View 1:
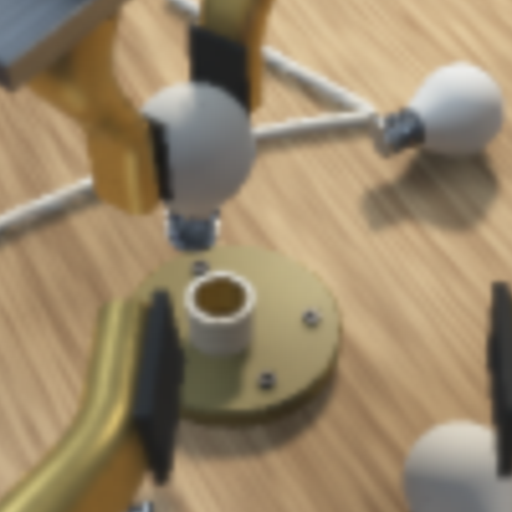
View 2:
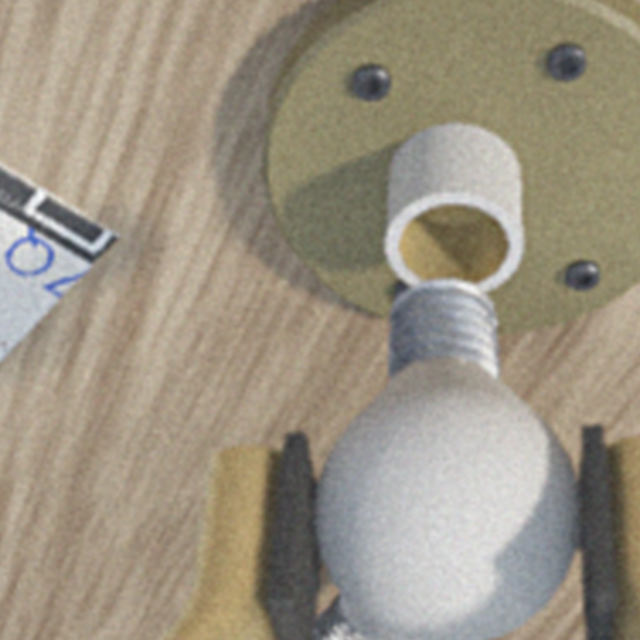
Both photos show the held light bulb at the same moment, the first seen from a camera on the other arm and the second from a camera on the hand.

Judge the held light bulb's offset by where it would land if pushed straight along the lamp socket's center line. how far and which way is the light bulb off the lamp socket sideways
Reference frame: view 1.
6 mm left

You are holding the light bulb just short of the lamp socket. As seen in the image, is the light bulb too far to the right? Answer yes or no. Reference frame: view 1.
No

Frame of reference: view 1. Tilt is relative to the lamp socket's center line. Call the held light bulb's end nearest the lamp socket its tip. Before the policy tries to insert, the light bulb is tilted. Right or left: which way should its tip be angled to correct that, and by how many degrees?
Right, 3 degrees

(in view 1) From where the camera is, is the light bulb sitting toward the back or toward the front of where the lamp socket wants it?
back

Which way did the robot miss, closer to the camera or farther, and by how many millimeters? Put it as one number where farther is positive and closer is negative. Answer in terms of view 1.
+3 mm
